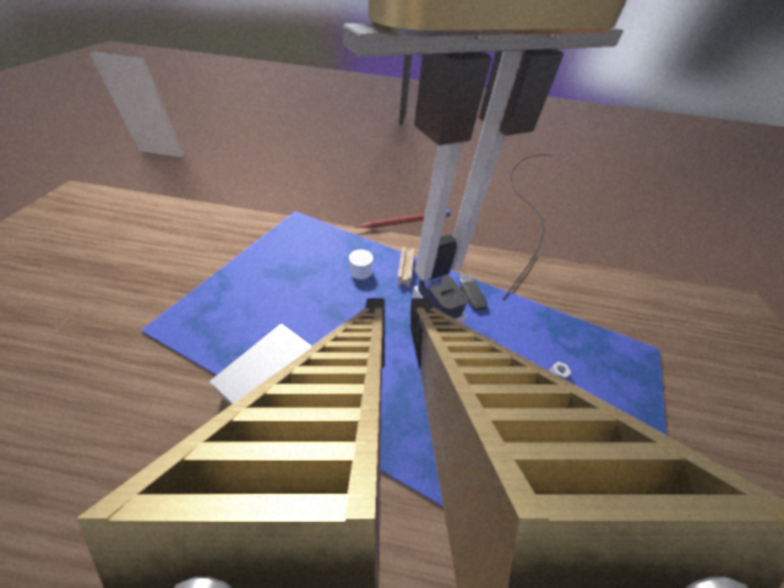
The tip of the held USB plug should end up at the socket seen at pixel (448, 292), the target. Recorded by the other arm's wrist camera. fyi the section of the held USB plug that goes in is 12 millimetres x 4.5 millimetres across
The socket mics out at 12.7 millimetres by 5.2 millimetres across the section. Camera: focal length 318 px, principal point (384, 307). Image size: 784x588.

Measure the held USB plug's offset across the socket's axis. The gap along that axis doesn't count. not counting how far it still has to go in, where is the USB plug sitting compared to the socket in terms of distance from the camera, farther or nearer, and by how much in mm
nearer, 10 mm
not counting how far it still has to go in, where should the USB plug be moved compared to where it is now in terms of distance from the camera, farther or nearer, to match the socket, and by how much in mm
farther, 10 mm
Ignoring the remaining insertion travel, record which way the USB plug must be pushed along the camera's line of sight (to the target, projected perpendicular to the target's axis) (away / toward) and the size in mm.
Away, 10 mm
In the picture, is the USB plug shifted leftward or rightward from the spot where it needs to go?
It's shifted leftward.
